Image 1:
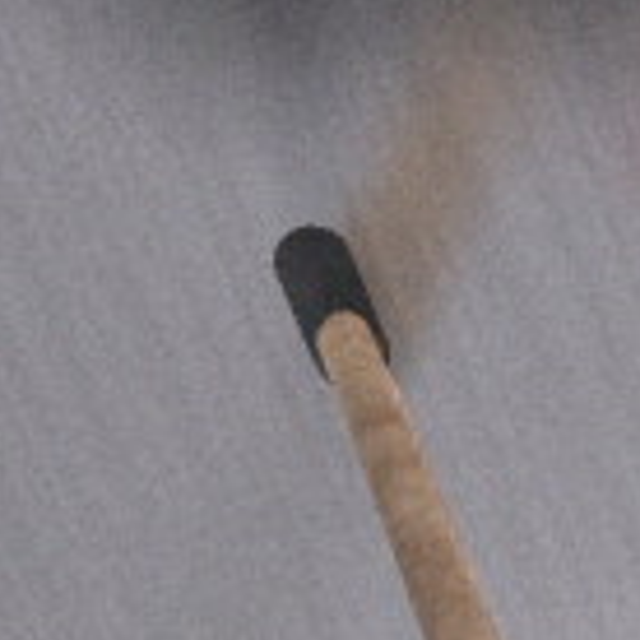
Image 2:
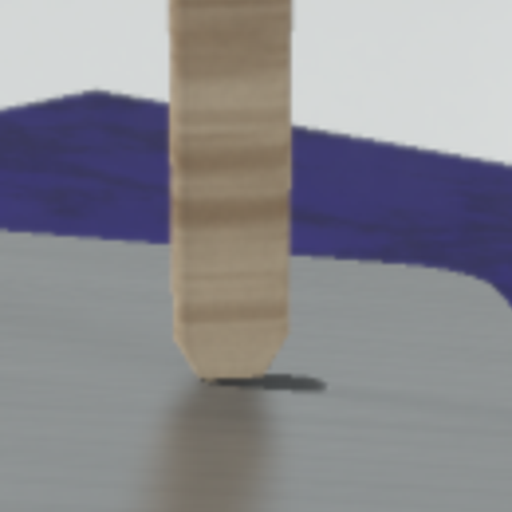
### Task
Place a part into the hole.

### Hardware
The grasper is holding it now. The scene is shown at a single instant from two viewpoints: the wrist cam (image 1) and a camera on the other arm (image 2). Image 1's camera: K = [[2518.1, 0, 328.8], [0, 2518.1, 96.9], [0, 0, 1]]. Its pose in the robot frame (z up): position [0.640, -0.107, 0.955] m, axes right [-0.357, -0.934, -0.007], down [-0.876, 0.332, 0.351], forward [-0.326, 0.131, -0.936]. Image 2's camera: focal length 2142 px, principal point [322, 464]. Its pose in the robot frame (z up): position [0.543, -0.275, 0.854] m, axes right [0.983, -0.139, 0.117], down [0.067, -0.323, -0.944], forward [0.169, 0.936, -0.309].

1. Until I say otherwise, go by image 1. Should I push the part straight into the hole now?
Not yet. Swing the part's rear end 11 degrees left and 3 degrees closer to the camera, pivoting on its leading end. Shift the part 1 mm left and 3 mm closer to the camera. Then push it straight in.
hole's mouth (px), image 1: [332, 308]
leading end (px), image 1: [352, 350]
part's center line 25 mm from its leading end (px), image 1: [431, 555]
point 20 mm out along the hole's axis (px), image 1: [330, 449]
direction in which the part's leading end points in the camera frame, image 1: [-0.18, -0.40, 0.90]
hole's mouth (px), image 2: [263, 380]
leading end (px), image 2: [231, 373]
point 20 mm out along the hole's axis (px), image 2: [287, 174]
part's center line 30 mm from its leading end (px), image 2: [230, 66]
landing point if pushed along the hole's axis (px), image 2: [230, 379]
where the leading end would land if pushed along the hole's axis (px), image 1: [352, 347]
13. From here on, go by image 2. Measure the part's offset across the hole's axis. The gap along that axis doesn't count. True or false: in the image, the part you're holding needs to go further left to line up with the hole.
False
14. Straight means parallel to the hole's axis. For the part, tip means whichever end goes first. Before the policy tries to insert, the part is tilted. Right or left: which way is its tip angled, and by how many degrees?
Right, 6 degrees
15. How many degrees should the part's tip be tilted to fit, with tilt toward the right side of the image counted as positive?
-6°
